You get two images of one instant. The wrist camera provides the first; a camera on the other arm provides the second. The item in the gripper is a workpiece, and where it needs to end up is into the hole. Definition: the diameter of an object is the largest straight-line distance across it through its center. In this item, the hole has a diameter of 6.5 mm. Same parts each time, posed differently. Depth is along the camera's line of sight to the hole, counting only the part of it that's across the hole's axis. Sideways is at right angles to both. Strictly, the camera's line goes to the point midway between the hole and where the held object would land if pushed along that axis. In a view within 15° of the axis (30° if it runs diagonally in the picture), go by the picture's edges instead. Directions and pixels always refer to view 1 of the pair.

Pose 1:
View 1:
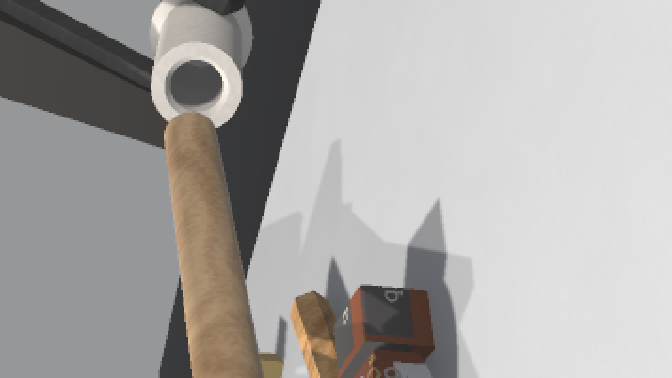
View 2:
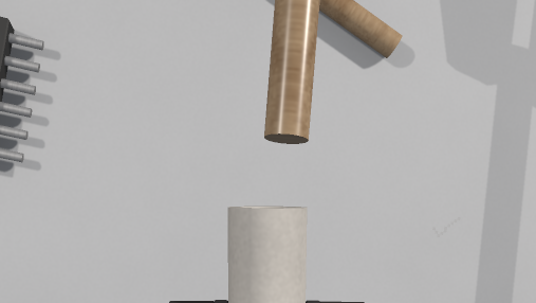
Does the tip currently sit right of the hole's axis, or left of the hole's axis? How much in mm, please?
left, 0.2 mm
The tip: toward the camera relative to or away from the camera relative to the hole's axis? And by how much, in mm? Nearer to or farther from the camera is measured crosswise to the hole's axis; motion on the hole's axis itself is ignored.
away, 2.6 mm
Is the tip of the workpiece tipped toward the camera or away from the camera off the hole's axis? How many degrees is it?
toward, 6°
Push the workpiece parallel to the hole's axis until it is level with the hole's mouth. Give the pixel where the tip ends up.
(193, 108)
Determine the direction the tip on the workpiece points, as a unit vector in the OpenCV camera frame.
[-0.11, -0.65, 0.75]

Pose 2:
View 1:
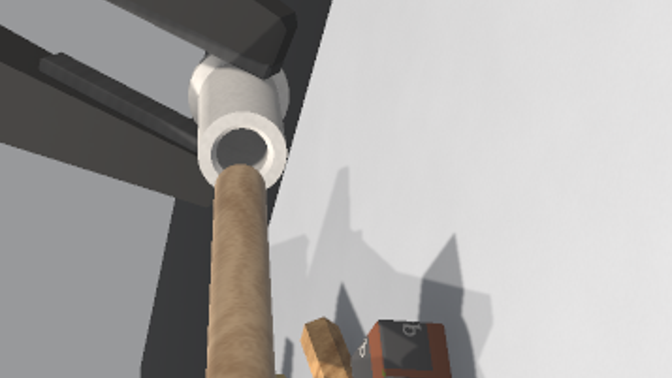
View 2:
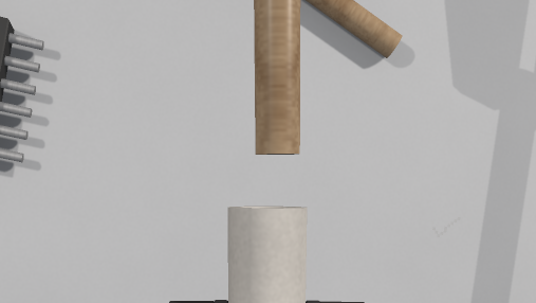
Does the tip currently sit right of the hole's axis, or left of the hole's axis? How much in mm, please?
left, 0.5 mm
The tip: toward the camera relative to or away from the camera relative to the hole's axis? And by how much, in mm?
away, 1.3 mm
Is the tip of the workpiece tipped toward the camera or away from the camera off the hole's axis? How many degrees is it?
away, 1°
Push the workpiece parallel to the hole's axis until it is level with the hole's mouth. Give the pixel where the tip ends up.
(238, 165)
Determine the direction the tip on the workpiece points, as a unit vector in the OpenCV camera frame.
[0.00, -0.55, 0.84]

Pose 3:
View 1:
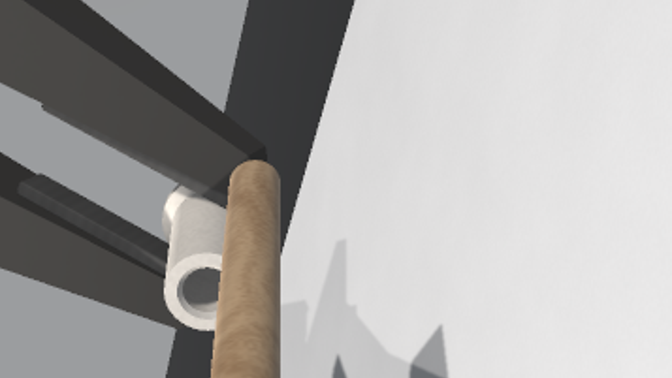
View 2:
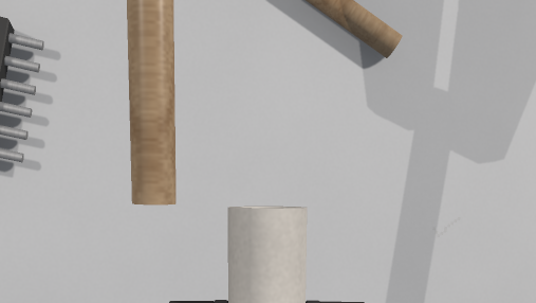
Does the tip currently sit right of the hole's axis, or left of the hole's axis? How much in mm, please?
right, 5.6 mm
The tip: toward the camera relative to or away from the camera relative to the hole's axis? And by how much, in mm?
toward, 15.1 mm
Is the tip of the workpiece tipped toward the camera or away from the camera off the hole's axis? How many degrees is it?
0°
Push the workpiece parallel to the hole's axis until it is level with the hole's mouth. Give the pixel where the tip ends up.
(255, 183)
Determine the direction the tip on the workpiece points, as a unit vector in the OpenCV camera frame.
[0.03, -0.55, 0.83]

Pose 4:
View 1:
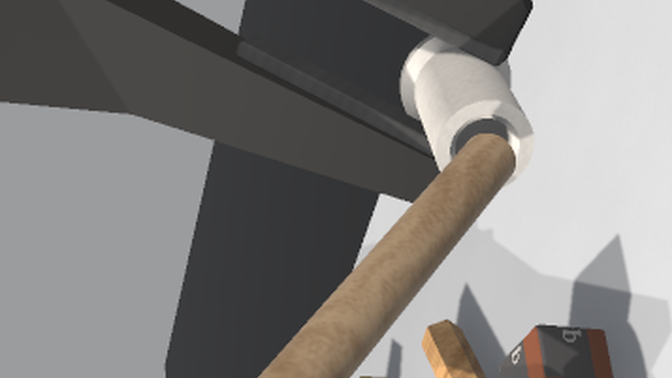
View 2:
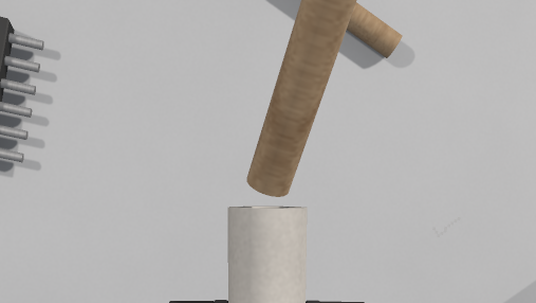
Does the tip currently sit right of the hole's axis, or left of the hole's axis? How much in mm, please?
0.0 mm
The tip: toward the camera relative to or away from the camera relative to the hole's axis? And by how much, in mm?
0.0 mm
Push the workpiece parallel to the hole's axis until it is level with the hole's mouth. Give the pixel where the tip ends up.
(484, 148)
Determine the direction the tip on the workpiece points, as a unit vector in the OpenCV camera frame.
[0.51, -0.58, 0.64]

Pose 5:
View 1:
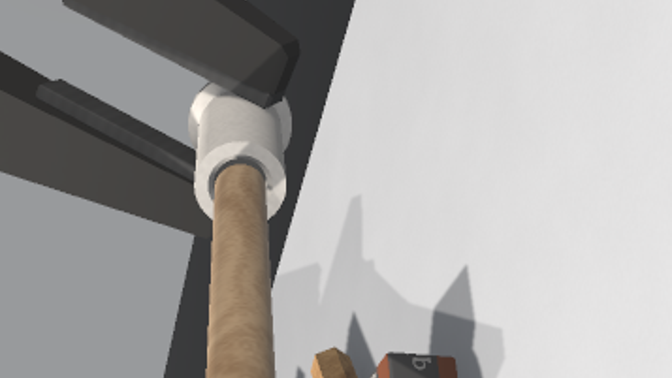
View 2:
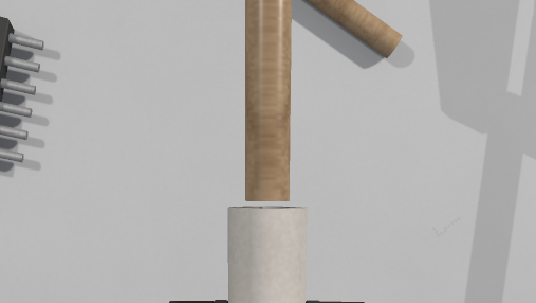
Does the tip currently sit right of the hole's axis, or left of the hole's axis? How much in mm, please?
0.0 mm
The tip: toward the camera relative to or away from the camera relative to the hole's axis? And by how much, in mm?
0.0 mm
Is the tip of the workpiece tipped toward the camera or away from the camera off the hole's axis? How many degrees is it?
0°
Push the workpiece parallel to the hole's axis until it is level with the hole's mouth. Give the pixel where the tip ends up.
(240, 185)
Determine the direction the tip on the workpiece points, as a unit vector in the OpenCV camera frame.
[0.00, -0.55, 0.84]
